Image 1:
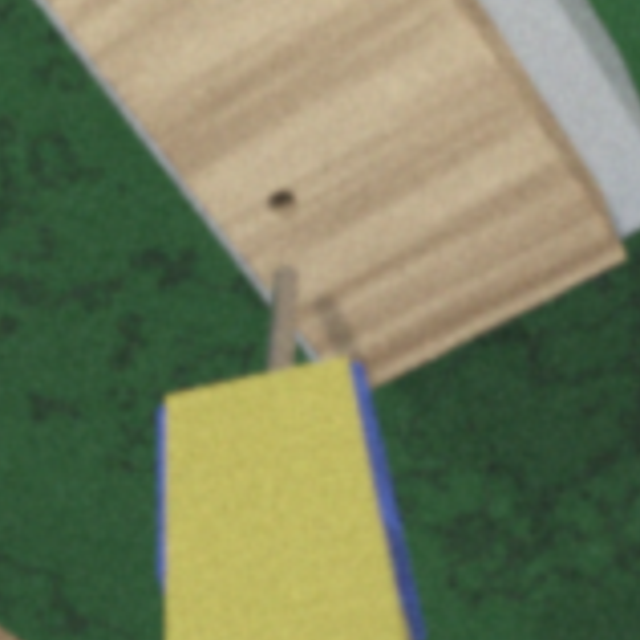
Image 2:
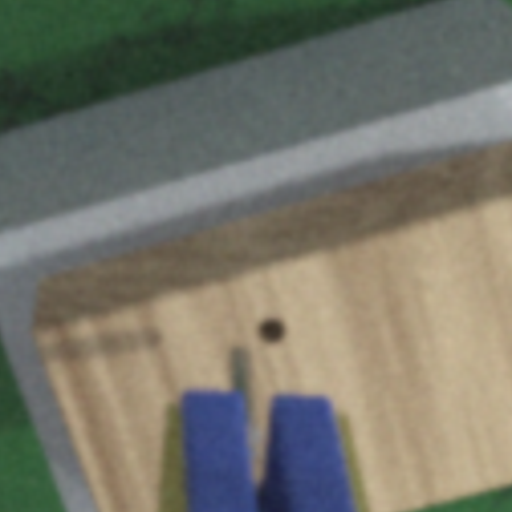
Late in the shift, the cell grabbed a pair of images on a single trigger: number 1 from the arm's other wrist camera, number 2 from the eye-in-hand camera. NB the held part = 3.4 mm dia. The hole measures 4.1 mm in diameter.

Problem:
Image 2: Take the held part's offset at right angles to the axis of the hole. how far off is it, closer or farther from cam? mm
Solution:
closer, 1.7 mm
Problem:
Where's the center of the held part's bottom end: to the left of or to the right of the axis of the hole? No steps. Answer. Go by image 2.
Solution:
Left
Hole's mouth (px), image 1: (282, 203)
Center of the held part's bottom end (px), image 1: (286, 274)
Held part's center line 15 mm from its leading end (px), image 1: (281, 340)
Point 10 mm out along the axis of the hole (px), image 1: (279, 239)
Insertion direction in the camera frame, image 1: [0.10, -0.46, 0.88]
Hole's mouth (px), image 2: (271, 331)
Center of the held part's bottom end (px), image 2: (239, 356)
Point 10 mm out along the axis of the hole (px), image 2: (278, 361)
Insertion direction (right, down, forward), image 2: [0.00, -0.34, 0.94]
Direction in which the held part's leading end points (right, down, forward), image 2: [0.03, -0.33, 0.94]
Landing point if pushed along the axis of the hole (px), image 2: (234, 326)
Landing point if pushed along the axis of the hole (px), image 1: (288, 237)
